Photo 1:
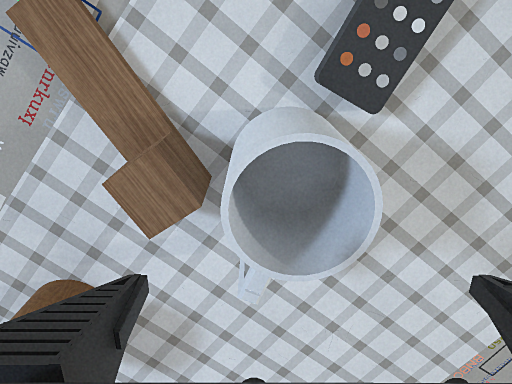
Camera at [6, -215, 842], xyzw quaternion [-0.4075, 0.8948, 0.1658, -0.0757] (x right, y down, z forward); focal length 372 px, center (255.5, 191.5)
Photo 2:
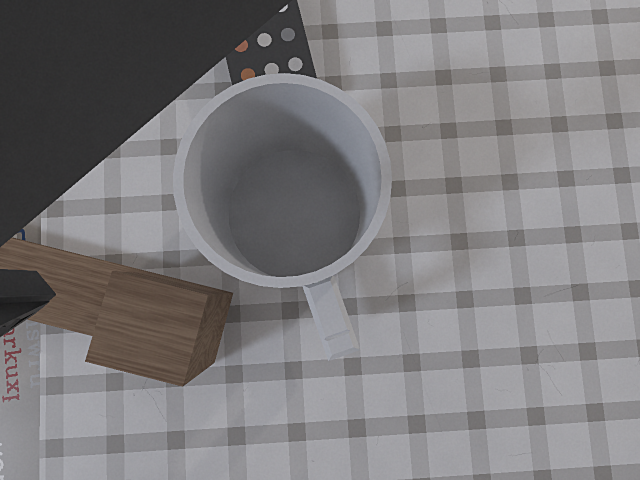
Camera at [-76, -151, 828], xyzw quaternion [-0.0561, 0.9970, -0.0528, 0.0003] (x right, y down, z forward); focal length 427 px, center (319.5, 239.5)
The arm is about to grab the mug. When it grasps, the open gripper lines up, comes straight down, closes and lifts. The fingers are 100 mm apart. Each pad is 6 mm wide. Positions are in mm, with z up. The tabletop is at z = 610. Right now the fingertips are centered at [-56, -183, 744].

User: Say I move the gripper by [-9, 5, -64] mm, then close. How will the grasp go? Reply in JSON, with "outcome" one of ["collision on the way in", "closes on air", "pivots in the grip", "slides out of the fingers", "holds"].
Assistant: {"outcome": "holds"}
